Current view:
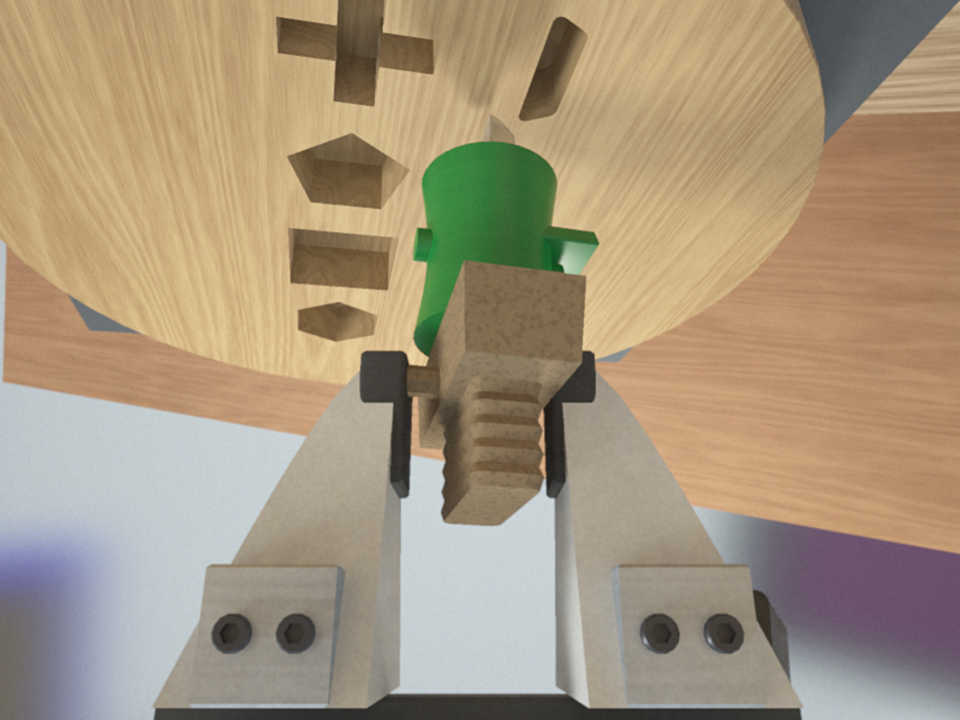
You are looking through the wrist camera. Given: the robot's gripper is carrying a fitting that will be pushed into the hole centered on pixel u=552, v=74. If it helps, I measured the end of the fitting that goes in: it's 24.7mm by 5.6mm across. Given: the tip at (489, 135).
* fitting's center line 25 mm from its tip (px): (489, 236)
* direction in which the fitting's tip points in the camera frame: [0.01, -0.91, 0.42]
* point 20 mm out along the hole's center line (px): (561, 155)
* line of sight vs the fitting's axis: 48.2°
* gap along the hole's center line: 6 mm
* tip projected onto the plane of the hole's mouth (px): (488, 113)
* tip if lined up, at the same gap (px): (555, 96)
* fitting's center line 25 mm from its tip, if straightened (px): (494, 237)

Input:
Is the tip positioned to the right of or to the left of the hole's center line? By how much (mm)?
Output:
13 mm left

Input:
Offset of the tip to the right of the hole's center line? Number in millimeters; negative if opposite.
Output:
-13

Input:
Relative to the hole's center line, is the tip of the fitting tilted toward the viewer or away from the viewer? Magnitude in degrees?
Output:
0.5° away

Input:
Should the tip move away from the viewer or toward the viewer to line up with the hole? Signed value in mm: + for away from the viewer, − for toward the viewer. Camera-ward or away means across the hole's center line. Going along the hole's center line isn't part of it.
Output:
-9

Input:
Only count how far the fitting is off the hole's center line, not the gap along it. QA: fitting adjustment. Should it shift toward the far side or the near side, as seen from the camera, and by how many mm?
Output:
Near side, 9 mm
